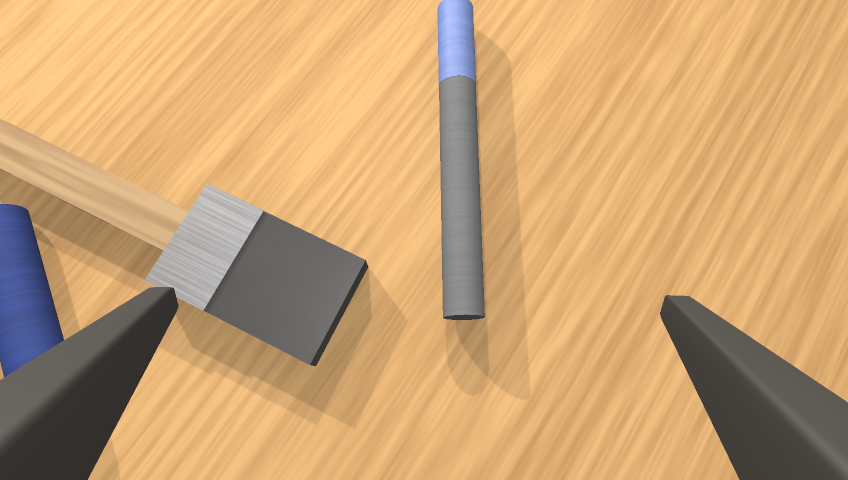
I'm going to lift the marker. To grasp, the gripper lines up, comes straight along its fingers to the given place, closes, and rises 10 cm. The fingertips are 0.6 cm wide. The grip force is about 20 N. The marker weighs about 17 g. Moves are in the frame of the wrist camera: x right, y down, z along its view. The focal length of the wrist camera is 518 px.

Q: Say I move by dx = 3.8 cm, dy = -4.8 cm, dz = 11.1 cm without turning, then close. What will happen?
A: It's held firmly, and lifts cleanly.

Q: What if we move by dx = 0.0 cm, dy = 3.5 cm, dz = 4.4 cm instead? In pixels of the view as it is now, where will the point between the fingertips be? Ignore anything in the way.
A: [421, 408]

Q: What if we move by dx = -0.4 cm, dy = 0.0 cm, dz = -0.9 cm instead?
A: [395, 307]

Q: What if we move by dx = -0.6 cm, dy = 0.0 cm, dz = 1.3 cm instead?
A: [391, 294]

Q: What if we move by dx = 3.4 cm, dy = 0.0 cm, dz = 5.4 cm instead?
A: [532, 279]

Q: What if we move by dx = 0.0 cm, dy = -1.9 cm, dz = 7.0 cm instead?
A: [421, 218]

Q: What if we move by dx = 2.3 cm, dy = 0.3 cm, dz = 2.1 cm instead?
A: [515, 304]

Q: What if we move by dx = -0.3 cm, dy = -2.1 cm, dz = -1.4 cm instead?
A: [402, 185]

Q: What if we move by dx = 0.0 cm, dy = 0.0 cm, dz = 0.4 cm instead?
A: [420, 298]
